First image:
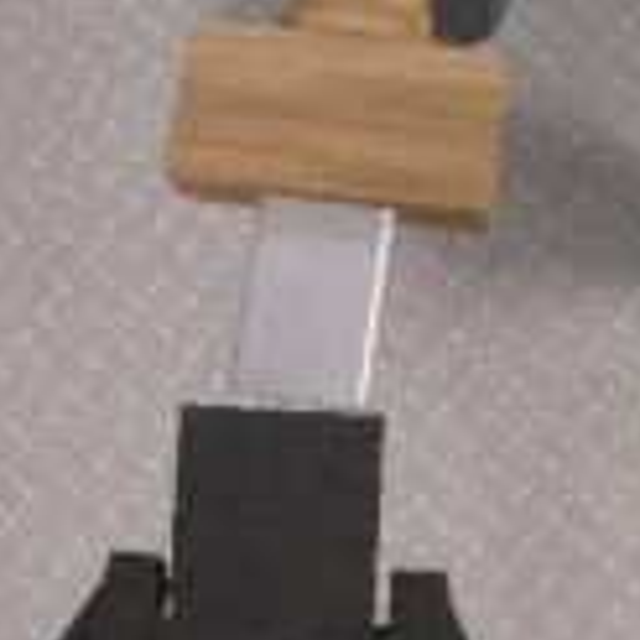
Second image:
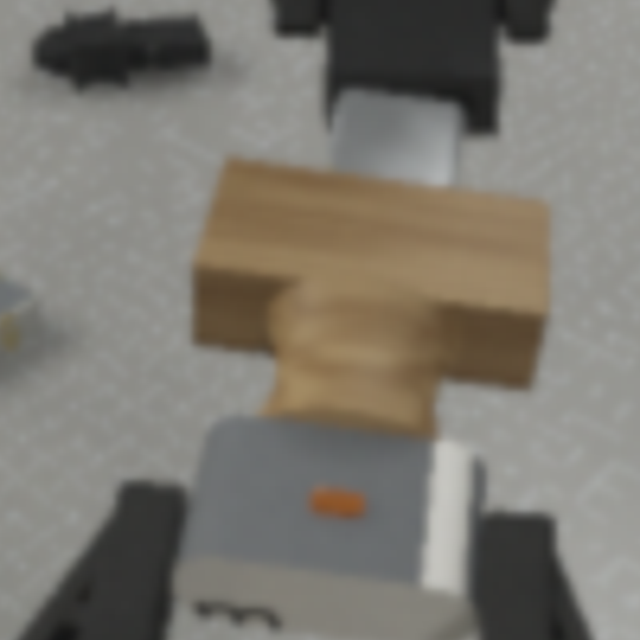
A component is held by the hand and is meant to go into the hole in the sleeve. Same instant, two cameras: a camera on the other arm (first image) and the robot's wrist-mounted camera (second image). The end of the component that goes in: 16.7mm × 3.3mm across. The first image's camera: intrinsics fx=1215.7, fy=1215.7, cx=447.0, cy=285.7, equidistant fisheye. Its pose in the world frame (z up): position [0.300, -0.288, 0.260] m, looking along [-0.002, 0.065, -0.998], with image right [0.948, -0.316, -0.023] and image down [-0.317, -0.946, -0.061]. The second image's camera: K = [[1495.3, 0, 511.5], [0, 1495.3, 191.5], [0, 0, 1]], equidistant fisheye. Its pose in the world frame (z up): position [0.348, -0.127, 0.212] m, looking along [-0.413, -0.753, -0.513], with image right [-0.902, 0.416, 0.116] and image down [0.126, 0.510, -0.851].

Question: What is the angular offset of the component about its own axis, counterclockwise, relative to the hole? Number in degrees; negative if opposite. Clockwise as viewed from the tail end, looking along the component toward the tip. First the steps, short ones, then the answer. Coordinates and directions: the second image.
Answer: Across its tip, its midline runs from (342, 97) to (460, 114)
Matched to the hole, that would run from (341, 102) to (461, 110)
So it's rolled about 5° clockwise
Answer: -5
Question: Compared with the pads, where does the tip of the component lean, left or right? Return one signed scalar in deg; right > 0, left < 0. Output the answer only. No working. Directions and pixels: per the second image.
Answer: 0
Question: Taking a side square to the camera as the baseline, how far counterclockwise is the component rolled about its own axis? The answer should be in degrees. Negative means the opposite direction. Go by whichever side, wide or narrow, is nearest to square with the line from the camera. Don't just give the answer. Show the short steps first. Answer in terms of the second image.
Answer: Across its tip, its midline runs from (342, 97) to (460, 114)
Square to the camera, that would run from (342, 96) to (460, 115)
So it's rolled about 2° counterclockwise
Answer: +2
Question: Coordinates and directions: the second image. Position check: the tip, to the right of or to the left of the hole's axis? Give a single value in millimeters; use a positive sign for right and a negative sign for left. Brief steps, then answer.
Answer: Tip at (401, 106), hole at (412, 105)
Gap along the axis ≈ 1.3 mm
Pushed straight in, it lands at (401, 100)
Its miss has a component of 10.9 px left
Scale that way ≈ 7.57 px/mm
Offset = 10.9 / 7.57 = 1.4 mm
Answer: -1.4
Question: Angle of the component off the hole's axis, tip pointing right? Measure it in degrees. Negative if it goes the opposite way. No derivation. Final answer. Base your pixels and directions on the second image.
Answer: +5
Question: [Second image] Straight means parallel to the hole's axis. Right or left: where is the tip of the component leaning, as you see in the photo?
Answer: right
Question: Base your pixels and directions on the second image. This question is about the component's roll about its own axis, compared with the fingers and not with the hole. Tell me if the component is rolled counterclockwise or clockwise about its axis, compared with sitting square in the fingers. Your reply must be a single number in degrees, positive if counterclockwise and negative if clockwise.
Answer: -5
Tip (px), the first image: (297, 401)
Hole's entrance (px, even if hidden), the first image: (284, 413)
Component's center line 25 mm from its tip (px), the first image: (329, 194)
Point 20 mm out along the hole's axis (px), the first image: (295, 246)
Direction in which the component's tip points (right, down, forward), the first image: [-0.13, 0.98, -0.17]
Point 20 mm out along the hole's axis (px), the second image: (412, 201)
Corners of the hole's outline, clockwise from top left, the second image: (346, 91), (478, 93), (477, 118), (347, 116)
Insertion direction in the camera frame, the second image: [-0.06, -0.63, 0.77]
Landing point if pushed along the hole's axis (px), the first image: (296, 413)
